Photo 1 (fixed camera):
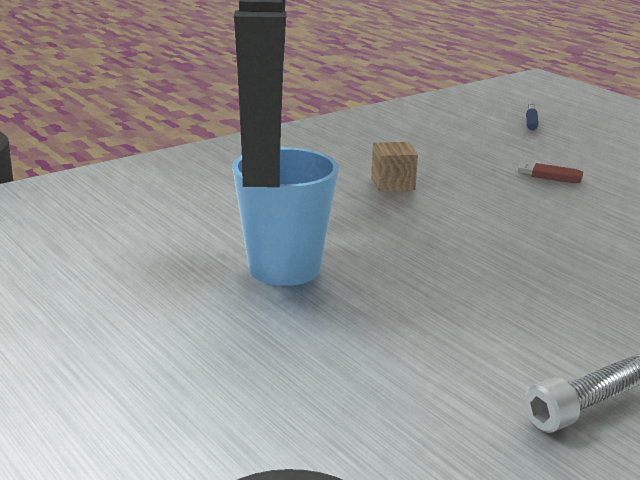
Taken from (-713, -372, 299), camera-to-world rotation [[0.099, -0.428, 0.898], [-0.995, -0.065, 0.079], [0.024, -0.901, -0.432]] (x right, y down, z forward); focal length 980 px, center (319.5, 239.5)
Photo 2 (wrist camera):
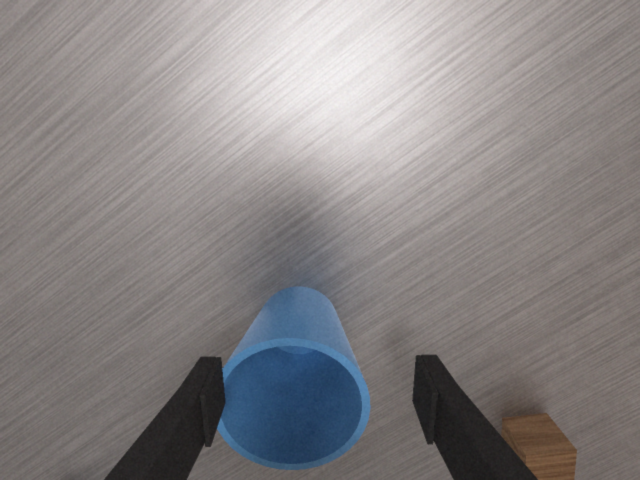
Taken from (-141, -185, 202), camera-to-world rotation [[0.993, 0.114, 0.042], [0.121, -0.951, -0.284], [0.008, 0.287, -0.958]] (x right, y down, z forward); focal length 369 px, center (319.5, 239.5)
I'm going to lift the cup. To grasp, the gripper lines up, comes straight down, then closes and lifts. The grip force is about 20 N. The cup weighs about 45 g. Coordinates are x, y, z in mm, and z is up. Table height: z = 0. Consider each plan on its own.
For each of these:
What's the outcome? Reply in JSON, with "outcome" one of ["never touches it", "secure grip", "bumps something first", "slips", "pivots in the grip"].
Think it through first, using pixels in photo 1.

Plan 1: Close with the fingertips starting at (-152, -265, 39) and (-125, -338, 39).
Open fingertips: (229, 220) and (347, 210)
Their height above the table: 39 mm
Way in: clear.
The fingers overlap it by 35 mm from their tips.
Width at the pads: 63 mm
Once gripped, the pads press on it about 10° from head-on.
Weight: about 45 g
Center of mass: (285, 221), 1 mm horizontally from the middle of where it's gripped
The pads can hold that.
Answer: {"outcome": "secure grip"}

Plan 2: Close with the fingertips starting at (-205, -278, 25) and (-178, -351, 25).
Open fingertips: (235, 278) and (361, 266)
Their height above the table: 25 mm
Way in: clear.
Between the pads: nothing. They close 10 mm to the side of it.
Answer: {"outcome": "never touches it"}

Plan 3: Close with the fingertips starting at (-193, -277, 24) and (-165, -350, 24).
Open fingertips: (237, 270) and (360, 258)
Their height above the table: 24 mm
Way in: clear.
The fingers overlap it by 49 mm from their tips.
They meet a corner or a slope.
That's too steep for friction to hold.
Answer: {"outcome": "slips"}

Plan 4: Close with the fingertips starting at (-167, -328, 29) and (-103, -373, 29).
Open fingertips: (325, 251) and (400, 214)
Their height above the table: 29 mm
Way in: a finger hits the cup at (315, 184).
Answer: {"outcome": "bumps something first"}

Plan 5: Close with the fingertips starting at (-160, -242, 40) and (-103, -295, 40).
Open fingertips: (191, 222) and (286, 192)
Their height above the table: 40 mm
Way in: a finger hits the cup at (295, 148).
Answer: {"outcome": "bumps something first"}

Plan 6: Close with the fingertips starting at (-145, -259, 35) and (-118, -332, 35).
Open fingertips: (222, 221) and (338, 211)
Their height above the table: 35 mm
Way in: clear.
The fingers overlap it by 39 mm from their tips.
Width at the pads: 62 mm
Once gripped, the pads press on it about 10° from head-on.
Weight: about 45 g
Center of mass: (285, 221), 9 mm horizontally from the middle of where it's gripped
The pads can hold that.
Answer: {"outcome": "secure grip"}

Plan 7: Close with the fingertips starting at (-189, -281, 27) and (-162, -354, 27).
Open fingertips: (244, 264) and (367, 253)
Their height above the table: 27 mm
Way in: clear.
The fingers overlap it by 46 mm from their tips.
They meet a corner or a slope.
That's too steep for friction to hold.
Answer: {"outcome": "slips"}
